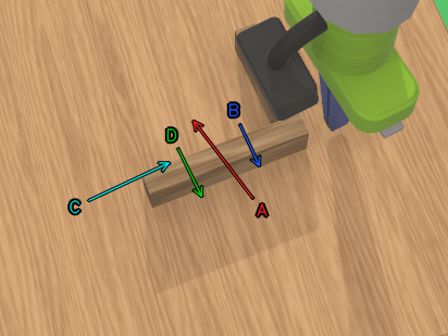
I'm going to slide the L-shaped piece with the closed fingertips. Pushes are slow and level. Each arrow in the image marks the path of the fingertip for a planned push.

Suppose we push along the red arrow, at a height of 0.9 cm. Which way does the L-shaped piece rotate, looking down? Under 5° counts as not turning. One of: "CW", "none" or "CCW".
CW
